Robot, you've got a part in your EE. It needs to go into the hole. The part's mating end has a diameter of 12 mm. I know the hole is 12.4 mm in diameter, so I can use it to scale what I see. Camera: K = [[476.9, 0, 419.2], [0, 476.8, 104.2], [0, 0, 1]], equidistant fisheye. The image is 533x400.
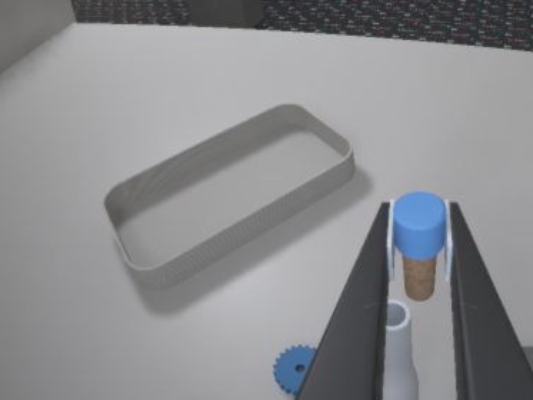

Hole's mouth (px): (391, 314)
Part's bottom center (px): (419, 289)
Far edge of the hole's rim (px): (391, 303)
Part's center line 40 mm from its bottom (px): (419, 220)
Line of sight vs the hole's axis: 31°
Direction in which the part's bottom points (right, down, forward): [0.00, 0.83, 0.56]
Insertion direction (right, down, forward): [0.00, 0.83, 0.56]
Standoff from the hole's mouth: 33.1 mm
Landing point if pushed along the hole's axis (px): (419, 330)
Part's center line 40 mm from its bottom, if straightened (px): (419, 219)
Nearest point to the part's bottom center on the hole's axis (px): (388, 271)
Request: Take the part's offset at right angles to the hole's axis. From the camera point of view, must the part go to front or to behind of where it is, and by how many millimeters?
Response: To behind, 8.9 mm
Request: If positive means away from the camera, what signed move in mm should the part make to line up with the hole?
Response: +8.9 mm
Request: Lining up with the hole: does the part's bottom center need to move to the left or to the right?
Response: Left
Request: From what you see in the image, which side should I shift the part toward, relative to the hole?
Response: The left
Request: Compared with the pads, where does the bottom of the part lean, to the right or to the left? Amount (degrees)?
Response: 0°
